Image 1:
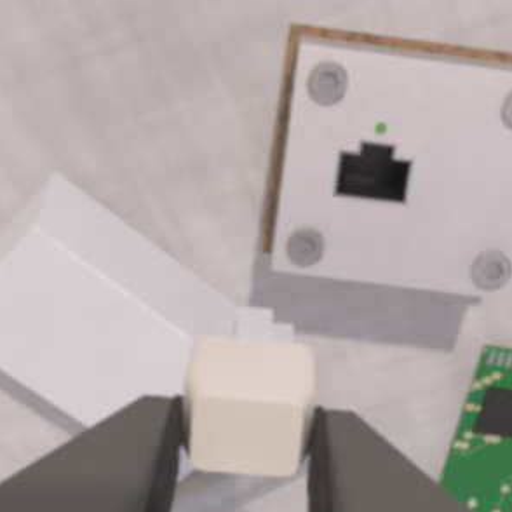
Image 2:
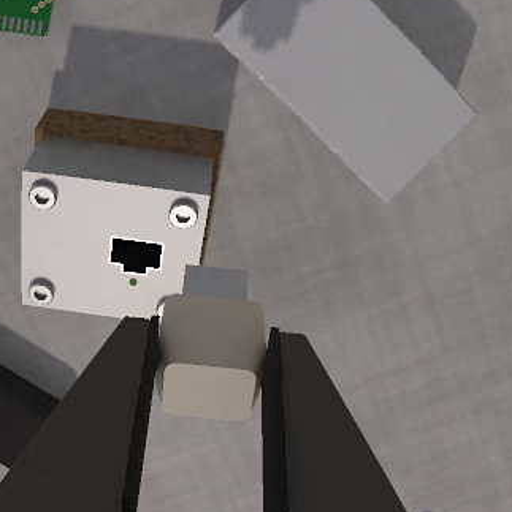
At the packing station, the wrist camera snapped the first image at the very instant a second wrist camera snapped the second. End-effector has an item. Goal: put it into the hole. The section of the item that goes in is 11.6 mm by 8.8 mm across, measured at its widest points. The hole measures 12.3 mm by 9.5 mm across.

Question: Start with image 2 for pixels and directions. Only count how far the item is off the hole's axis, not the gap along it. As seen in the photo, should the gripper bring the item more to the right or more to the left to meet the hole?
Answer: It should bring it more to the left.
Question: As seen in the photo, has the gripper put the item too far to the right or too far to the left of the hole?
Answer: It has put it too far to the right.
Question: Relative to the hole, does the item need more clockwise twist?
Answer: Yes.
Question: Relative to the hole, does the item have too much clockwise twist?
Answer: No.
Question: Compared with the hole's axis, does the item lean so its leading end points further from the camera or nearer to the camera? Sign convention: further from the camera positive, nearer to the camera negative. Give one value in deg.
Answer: 3.9
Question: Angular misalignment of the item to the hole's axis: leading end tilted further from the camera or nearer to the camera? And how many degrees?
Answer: 3.9° further
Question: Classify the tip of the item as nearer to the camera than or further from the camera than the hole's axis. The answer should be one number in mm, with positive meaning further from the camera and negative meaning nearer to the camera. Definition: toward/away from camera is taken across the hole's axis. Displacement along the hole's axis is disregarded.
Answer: -21
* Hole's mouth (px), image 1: (373, 177)
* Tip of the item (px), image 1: (253, 341)
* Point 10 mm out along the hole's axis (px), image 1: (377, 188)
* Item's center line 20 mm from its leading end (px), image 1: (249, 395)
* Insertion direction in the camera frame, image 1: [0.00, -0.34, 0.94]
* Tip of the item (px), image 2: (214, 281)
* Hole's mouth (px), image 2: (136, 253)
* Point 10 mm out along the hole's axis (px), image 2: (131, 276)
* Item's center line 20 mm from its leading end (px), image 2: (211, 343)
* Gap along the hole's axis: 37 mm
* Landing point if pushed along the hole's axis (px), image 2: (220, 190)
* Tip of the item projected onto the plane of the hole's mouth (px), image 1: (258, 278)
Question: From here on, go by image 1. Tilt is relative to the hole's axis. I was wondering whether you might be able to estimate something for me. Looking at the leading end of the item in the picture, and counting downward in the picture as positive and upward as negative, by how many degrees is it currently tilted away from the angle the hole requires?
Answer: -3.9°
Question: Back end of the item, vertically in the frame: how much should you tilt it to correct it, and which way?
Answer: 3.9°, up
